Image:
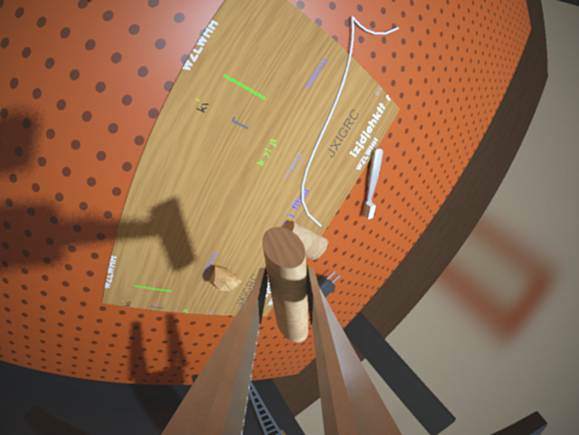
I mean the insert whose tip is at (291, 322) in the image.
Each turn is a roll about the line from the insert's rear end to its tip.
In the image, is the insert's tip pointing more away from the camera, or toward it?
Away

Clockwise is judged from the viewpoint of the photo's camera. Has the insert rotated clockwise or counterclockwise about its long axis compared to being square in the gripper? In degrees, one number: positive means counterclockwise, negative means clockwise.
20.5
